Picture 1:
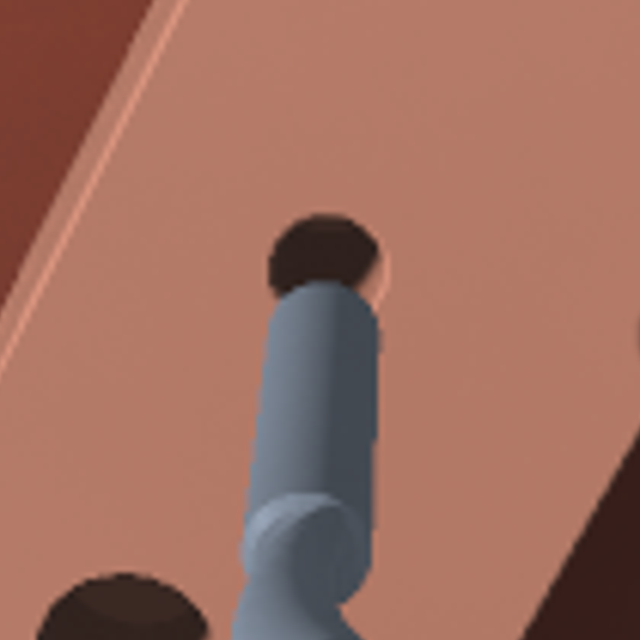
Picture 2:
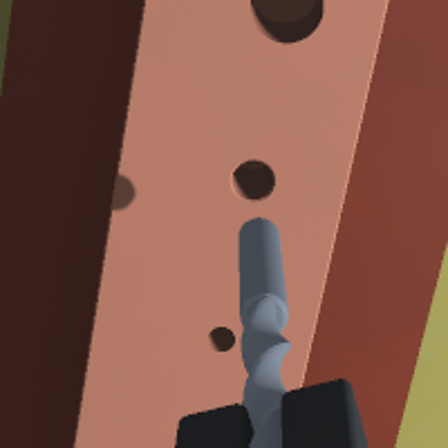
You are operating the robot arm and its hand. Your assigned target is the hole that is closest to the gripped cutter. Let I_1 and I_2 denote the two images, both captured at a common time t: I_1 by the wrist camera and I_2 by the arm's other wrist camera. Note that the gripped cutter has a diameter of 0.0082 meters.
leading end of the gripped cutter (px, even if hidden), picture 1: [324, 331]
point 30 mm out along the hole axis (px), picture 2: [252, 227]
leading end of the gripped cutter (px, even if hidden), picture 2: [258, 235]
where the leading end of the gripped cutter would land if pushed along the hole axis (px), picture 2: [258, 197]
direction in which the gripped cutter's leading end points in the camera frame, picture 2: [-0.04, -0.35, 0.94]
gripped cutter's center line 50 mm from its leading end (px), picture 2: [266, 339]
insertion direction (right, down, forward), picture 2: [-0.02, -0.35, 0.94]
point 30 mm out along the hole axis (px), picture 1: [326, 407]
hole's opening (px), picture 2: [252, 180]
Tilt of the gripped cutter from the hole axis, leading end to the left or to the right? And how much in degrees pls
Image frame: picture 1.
right, 1°
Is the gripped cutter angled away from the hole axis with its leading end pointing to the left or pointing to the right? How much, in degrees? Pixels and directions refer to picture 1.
right, 1°
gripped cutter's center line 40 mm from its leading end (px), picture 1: [307, 551]
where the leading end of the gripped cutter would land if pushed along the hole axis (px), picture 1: [326, 224]
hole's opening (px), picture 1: [328, 270]
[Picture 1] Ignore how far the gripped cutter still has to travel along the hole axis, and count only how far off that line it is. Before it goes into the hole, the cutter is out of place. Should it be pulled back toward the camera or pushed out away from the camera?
Pushed out
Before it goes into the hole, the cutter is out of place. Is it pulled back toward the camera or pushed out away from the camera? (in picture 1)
Pulled back
